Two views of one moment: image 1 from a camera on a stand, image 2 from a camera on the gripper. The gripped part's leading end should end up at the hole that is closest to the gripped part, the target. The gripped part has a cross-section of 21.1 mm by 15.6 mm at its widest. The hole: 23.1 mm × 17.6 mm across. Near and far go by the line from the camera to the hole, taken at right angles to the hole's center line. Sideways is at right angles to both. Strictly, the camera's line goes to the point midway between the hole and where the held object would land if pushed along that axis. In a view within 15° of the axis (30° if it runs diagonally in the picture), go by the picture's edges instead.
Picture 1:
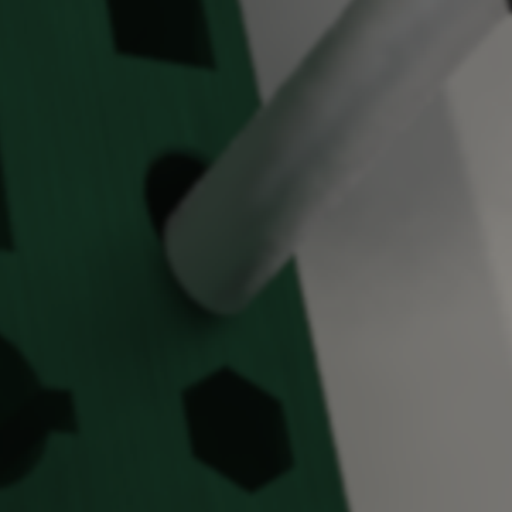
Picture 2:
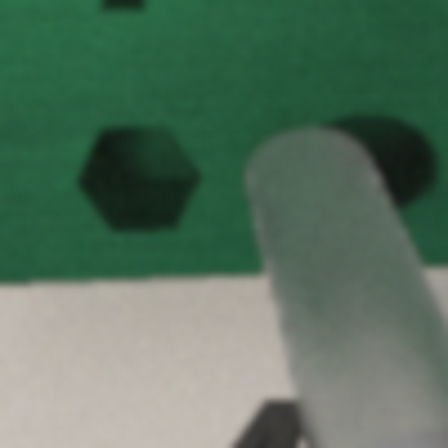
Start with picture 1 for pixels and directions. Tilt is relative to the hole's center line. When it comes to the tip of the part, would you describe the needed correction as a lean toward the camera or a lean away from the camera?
Away
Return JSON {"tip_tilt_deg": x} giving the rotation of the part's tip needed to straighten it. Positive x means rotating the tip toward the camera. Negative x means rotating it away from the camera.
{"tip_tilt_deg": -5}
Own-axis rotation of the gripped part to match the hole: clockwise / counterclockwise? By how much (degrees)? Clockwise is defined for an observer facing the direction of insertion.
2° counterclockwise
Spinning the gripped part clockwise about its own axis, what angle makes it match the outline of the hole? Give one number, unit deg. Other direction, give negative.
-2
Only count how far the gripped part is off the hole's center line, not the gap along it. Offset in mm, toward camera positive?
6.7 mm
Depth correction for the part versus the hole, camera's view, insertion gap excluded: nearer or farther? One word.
farther
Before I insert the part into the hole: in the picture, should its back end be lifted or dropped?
Dropped
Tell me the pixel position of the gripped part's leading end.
[208, 259]
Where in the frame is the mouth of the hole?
[195, 210]
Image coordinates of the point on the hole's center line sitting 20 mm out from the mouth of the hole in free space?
[260, 150]
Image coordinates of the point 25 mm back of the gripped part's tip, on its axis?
[288, 167]
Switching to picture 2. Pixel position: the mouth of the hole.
[367, 169]
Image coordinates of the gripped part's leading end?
[308, 173]
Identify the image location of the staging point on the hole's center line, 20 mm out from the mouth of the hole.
[371, 211]
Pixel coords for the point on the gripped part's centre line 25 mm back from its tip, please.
[327, 226]
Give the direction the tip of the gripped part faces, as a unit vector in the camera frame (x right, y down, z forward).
[-0.17, -0.32, 0.93]
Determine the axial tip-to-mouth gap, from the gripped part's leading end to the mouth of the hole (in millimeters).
1.4
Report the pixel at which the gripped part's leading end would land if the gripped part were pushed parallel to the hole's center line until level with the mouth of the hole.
[308, 170]
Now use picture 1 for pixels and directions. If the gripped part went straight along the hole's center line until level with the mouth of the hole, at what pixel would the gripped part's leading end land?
[204, 263]
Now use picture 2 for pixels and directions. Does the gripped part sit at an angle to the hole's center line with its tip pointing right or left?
Left
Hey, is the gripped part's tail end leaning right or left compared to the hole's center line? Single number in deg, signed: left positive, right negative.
-7
